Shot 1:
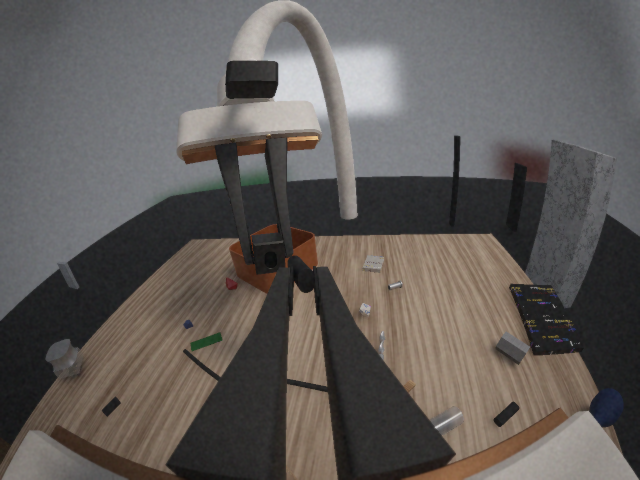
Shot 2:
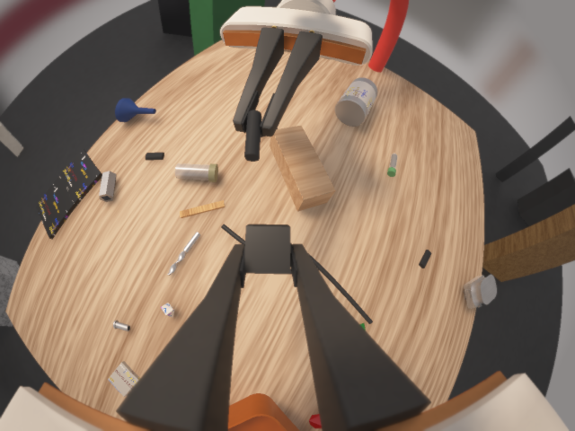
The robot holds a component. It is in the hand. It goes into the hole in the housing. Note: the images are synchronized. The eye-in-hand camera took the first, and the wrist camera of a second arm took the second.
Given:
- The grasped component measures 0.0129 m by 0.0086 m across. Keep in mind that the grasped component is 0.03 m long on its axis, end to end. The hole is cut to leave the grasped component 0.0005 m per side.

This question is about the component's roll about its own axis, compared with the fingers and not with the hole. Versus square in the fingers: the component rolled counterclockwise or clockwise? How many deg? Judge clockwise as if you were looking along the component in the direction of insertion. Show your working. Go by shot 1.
Across its leading end, its midline runs from (287, 266) to (301, 264)
Square in the fingers, that would run from (287, 266) to (301, 265)
So it's rolled about 2° counterclockwise
=> Counterclockwise, 2°

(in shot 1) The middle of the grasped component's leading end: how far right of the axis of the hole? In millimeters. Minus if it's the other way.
13.4

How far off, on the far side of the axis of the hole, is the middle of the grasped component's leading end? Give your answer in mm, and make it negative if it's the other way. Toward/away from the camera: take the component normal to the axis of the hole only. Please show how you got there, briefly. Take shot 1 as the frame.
Shot 1: leading end at (294, 265), hole at (270, 260)
Shot 2: leading end at (251, 157), hole at (268, 228)
Let g be the gap along the axis, d the offset away from shot 1's camera, and s the offset to the right in shot 1
s ≈ 13.4 mm
In shot 1 it looks 7.8 mm out along the axis: 0.37 g + 0.92 d - 0.09 s = 7.8
In shot 2 it looks 42.2 mm out along the axis: 0.98 g - 0.18 d + 0.05 s = 42.2
Solving: g = 41.1 mm, d = -6.8 mm
=> -6.8

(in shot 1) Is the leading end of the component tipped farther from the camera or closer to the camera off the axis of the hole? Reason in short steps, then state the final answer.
If it were straight, the component would be seen about 25° from end-on
It's seen about 19° from end-on
Its back end leans 25 - 19 = 6° closer to the camera, so its leading end points farther from the camera
=> Farther
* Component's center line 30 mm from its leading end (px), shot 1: (306, 280)
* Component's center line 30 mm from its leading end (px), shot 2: (254, 115)
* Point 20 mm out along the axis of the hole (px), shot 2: (269, 196)
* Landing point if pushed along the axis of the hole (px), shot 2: (247, 224)
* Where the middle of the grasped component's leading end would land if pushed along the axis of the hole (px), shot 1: (283, 245)

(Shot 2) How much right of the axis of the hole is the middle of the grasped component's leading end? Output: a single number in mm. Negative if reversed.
-11.8

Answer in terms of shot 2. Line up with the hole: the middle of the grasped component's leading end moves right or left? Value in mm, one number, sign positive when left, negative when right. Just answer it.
-11.8
